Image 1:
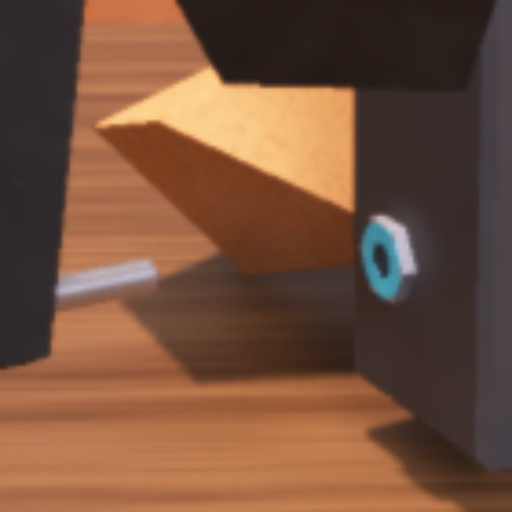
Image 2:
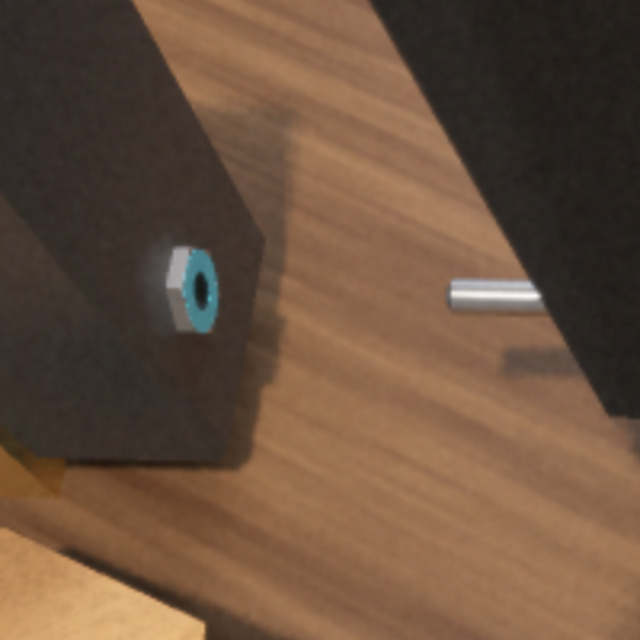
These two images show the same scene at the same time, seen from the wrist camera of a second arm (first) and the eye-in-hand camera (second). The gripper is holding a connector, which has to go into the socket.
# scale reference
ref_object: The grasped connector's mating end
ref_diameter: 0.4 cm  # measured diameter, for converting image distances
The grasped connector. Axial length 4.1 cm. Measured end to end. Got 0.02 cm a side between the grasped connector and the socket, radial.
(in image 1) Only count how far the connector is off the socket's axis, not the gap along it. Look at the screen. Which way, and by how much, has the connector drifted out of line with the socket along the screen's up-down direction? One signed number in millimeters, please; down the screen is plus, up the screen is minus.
-3.4 mm
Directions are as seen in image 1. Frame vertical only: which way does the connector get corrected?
Toward the bottom
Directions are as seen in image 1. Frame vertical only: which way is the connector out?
Toward the top
